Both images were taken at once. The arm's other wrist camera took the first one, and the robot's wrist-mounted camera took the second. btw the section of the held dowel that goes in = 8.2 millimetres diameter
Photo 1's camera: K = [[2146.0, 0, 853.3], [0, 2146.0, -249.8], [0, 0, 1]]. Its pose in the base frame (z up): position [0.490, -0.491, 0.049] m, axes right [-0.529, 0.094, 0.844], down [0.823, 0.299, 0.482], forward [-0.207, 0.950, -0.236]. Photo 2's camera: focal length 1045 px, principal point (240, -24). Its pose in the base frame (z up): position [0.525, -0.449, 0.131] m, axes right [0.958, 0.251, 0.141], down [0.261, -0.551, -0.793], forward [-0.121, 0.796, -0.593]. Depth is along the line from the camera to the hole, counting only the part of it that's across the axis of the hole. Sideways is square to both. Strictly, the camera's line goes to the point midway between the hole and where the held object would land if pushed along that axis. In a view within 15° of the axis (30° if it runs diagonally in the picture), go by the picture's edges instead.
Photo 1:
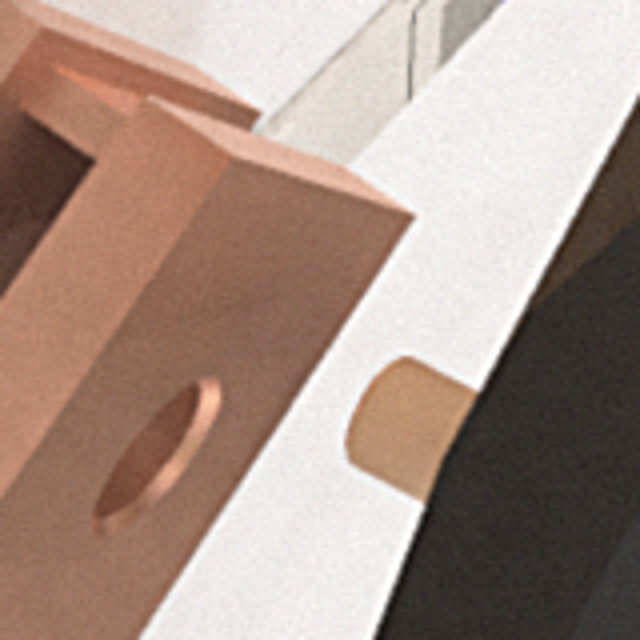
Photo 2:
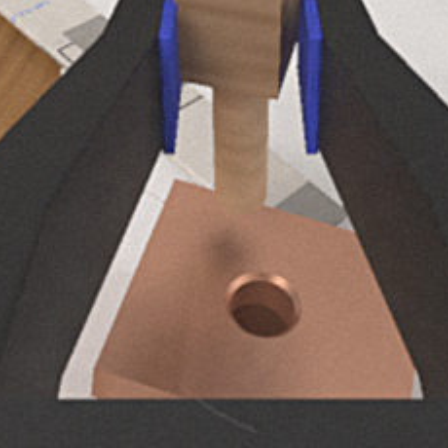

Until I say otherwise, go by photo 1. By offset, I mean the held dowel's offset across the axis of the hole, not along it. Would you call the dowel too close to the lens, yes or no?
No
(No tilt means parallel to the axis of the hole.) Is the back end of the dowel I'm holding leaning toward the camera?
Yes.
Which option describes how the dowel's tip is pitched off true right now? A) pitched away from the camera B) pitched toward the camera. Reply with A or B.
A
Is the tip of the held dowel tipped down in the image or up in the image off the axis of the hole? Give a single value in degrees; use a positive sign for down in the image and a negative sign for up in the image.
6
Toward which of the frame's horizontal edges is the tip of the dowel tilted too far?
Toward the bottom edge
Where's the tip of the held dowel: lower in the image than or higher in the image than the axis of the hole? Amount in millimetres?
higher, 10.3 mm
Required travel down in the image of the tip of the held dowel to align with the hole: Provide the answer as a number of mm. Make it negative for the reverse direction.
10.3
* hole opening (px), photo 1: (157, 457)
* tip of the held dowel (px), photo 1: (375, 406)
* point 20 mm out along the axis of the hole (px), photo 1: (406, 638)
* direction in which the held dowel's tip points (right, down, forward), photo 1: [-0.89, -0.35, 0.28]
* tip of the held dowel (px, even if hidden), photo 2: (240, 195)
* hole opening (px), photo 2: (263, 304)
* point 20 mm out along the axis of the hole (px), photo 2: (285, 216)
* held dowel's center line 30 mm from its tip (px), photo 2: (240, 55)
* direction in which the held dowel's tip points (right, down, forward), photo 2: [0.00, 0.78, 0.63]
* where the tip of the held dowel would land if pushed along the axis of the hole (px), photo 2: (234, 223)
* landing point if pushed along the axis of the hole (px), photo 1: (299, 354)
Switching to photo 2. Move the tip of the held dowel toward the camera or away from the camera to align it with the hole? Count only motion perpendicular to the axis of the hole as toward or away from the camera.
toward
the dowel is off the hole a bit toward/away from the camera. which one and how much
away, 13.6 mm
